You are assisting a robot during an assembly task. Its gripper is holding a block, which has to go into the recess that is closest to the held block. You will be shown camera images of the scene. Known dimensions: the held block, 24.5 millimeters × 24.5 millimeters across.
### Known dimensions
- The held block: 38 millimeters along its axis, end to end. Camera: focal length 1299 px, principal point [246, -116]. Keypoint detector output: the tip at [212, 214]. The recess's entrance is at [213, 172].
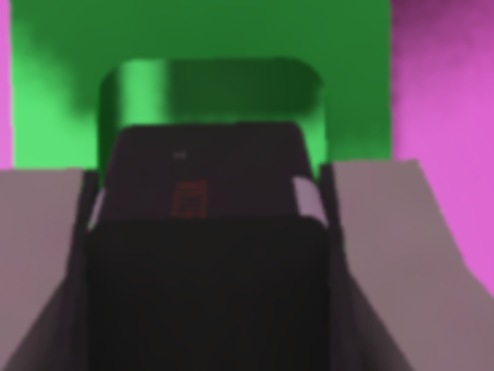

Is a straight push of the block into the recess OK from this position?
Yes. It's lined up and straight, so slide it straight in.

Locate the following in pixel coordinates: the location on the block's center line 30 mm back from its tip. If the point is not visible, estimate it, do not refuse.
[210, 306]

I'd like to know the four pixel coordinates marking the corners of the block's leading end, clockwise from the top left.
[115, 124], [304, 119], [307, 304], [120, 309]

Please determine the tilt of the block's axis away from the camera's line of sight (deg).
18.3°

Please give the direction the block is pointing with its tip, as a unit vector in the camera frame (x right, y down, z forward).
[-0.02, -0.07, 1.00]

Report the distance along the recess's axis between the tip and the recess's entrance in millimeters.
12.2 mm

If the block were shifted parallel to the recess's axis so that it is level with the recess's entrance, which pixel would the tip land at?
[213, 187]
